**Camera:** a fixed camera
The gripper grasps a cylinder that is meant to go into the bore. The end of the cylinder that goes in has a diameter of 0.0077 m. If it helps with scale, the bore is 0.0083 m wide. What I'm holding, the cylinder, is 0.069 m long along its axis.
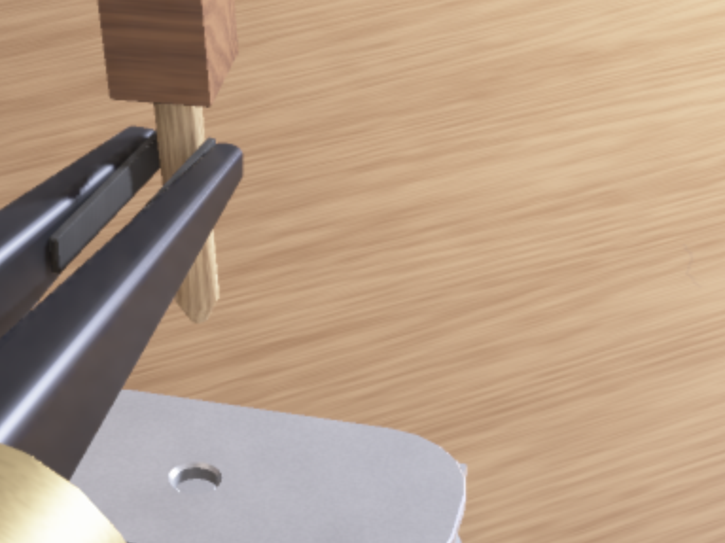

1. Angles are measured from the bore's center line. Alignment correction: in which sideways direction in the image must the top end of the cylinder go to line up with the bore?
Right

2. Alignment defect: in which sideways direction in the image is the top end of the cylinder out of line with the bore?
Left

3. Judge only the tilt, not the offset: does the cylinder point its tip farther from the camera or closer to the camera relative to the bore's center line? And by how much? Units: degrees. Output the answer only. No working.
5° farther

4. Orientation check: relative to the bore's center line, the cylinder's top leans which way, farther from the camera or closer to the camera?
closer

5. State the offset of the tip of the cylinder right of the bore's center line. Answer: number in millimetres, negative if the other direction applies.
1.4

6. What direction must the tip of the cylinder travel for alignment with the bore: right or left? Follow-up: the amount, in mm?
1.4 mm left

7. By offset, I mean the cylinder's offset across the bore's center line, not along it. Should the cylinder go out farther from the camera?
No

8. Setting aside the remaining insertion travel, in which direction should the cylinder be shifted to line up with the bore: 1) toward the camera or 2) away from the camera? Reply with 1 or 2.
1
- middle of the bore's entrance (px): [195, 477]
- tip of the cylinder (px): [198, 317]
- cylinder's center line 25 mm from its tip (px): [186, 197]
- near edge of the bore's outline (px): [195, 491]
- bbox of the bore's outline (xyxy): [172, 464, 217, 491]
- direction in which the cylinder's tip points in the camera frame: [0.07, 0.73, 0.68]

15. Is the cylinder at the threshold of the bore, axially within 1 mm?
no
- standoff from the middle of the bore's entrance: 32.6 mm
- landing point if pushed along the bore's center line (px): [202, 467]
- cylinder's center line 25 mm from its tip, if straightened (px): [195, 190]
